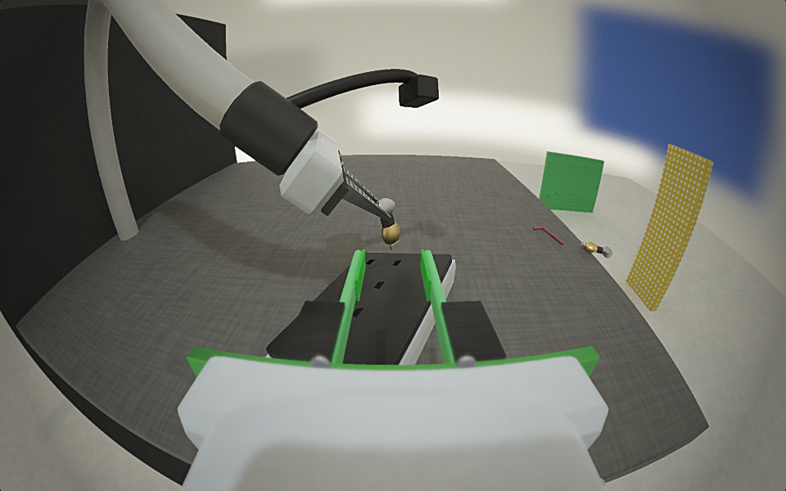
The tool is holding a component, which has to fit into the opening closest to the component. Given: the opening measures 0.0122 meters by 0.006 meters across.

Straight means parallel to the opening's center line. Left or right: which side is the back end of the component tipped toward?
Left
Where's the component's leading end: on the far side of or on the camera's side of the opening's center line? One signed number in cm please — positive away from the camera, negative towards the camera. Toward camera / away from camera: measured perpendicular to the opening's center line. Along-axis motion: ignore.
0.08
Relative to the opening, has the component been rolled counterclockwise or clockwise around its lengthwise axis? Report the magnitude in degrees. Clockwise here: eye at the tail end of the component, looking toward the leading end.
Can't tell exactly from this view: somewhere between 30° clockwise and 14° counterclockwise. A closer look or another angle would help.
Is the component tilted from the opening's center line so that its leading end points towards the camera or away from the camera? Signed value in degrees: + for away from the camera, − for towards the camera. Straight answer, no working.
4
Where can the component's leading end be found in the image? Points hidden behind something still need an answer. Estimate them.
(394, 247)
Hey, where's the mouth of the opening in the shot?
(396, 262)
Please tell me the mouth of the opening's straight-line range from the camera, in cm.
28.7 cm
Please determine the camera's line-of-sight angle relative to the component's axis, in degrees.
61
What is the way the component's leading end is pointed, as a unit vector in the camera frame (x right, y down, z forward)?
[0.23, 0.85, 0.47]
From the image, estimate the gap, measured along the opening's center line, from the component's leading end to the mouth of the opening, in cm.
1.65
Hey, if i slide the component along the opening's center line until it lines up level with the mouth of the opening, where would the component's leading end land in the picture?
(398, 262)
